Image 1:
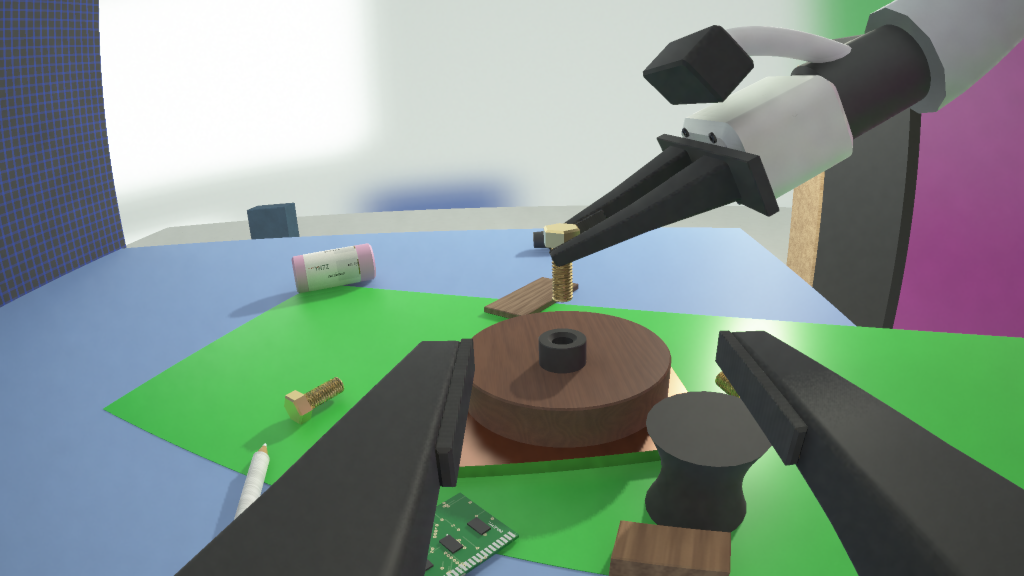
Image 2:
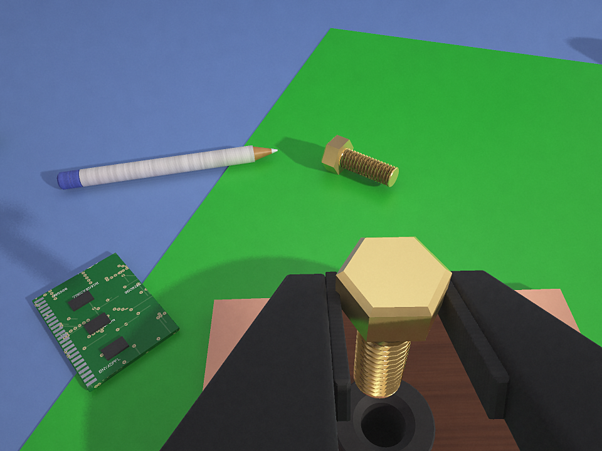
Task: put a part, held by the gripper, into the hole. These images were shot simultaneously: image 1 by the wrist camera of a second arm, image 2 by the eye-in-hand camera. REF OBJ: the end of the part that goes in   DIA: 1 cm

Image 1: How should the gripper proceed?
Move the part 3.3 mm farther from the camera. Then guide it straight in.
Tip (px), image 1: (562, 298)
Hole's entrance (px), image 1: (562, 338)
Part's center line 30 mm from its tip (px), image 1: (561, 237)
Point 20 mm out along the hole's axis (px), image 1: (562, 300)
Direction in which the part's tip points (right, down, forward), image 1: [0.04, 0.94, 0.34]
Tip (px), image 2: (377, 376)
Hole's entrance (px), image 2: (383, 421)
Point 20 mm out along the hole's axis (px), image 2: (392, 381)
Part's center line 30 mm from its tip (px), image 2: (391, 288)
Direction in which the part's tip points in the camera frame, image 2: [0.03, 0.69, 0.72]
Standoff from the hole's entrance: 22.2 mm
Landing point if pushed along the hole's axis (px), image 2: (370, 420)
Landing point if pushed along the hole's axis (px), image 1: (562, 340)
